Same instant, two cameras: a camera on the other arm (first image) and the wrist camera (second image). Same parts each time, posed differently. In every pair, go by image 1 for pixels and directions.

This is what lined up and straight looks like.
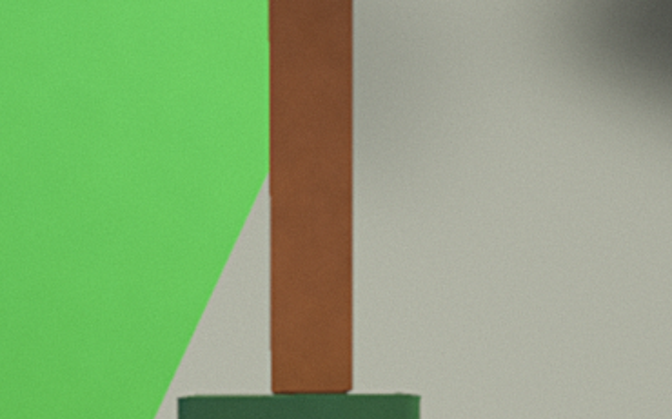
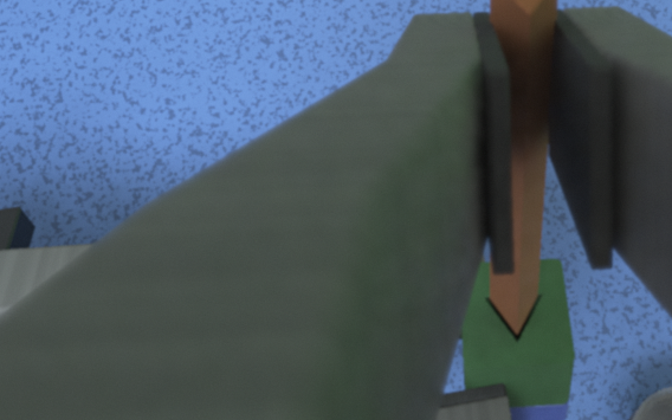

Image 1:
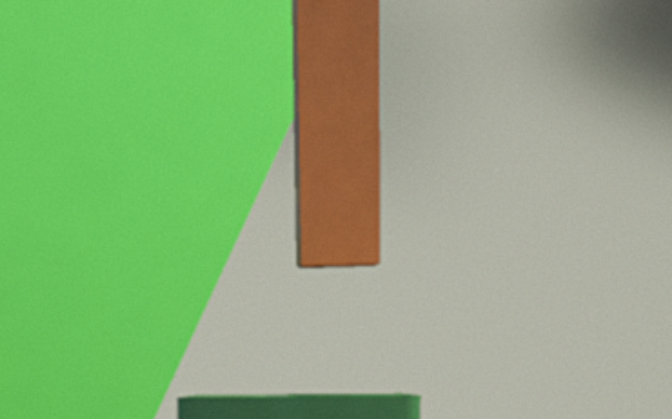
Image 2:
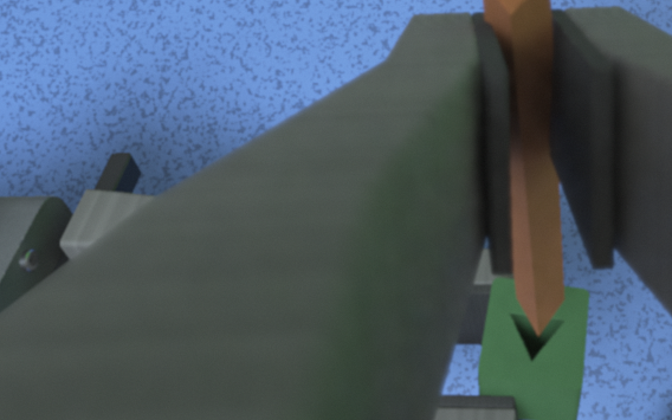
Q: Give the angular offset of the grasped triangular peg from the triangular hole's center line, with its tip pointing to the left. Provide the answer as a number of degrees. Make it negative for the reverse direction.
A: -1
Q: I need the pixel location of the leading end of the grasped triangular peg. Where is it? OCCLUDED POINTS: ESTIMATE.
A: (326, 267)

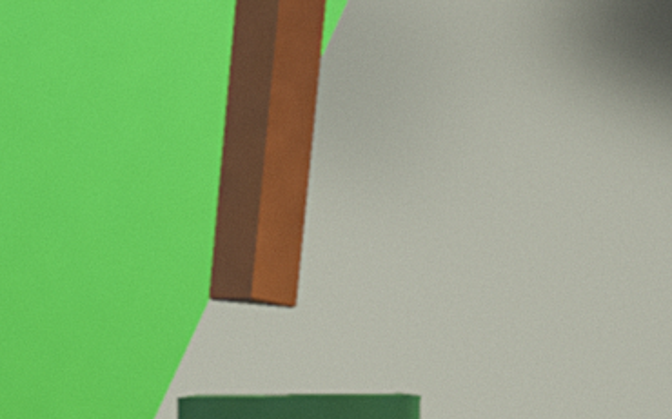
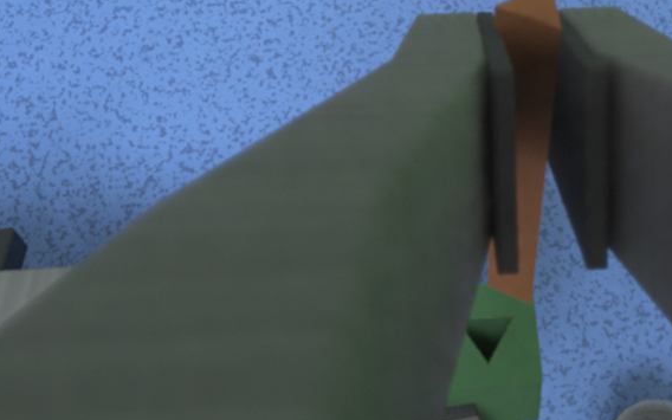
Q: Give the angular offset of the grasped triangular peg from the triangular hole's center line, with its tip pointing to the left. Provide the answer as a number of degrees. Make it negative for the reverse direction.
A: 6
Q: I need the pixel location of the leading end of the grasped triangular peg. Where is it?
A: (251, 303)
